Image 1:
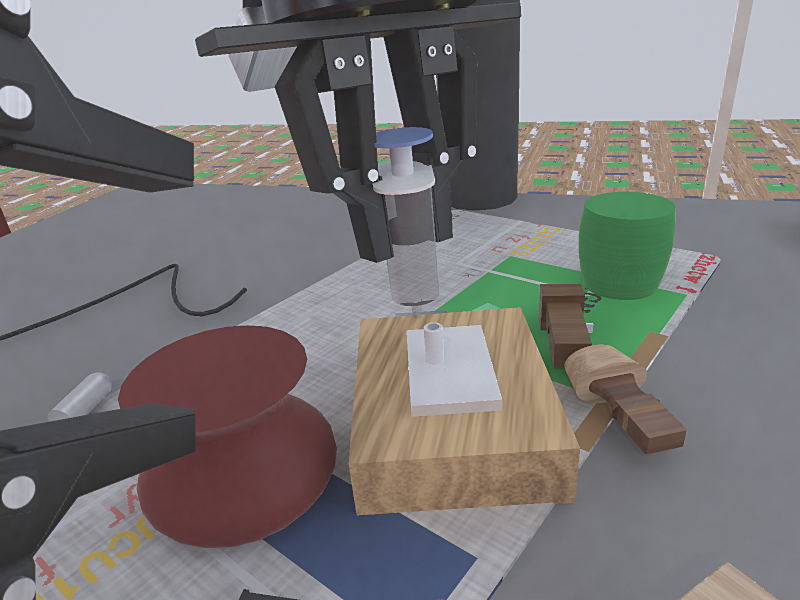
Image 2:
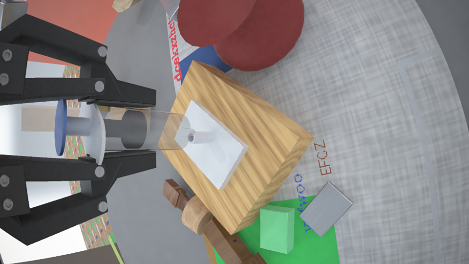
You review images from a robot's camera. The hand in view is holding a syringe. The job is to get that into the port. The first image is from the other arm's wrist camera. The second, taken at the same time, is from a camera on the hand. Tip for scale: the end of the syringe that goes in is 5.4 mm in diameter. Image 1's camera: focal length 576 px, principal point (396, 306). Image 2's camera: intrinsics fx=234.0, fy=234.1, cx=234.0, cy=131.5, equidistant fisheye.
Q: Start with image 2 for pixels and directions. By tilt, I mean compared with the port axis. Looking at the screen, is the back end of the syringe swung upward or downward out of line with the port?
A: upward

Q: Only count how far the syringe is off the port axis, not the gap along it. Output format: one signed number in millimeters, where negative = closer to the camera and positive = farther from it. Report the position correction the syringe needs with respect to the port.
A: 6.8

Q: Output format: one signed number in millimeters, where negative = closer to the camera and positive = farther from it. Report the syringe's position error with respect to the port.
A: -6.8

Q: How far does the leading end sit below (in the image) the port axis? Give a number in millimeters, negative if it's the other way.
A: -3.4

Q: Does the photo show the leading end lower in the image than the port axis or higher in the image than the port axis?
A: higher

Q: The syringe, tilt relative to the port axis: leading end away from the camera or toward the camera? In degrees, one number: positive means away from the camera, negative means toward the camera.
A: 0

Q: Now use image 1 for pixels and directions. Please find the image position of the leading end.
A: (417, 316)

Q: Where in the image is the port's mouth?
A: (433, 326)

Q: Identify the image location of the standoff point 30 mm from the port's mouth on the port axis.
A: (429, 267)

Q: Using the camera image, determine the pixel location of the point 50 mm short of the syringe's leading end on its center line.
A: (407, 213)

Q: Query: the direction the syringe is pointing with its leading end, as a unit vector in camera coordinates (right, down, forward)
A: [0.11, 0.87, 0.49]

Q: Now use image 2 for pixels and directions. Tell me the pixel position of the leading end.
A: (193, 132)

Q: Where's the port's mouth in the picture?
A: (190, 137)

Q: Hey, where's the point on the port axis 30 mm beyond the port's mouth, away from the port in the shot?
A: (152, 138)

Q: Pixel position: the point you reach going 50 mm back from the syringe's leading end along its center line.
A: (120, 128)

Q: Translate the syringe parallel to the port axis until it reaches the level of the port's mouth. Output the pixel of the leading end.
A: (197, 132)

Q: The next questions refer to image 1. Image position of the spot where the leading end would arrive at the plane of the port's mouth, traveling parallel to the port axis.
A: (418, 323)

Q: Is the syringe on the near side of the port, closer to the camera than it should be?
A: No

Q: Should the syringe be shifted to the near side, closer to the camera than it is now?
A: Yes

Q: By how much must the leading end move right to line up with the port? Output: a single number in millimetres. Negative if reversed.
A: 6.8

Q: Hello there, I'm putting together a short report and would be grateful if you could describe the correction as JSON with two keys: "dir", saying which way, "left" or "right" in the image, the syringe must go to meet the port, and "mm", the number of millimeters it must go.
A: {"dir": "right", "mm": 6.8}
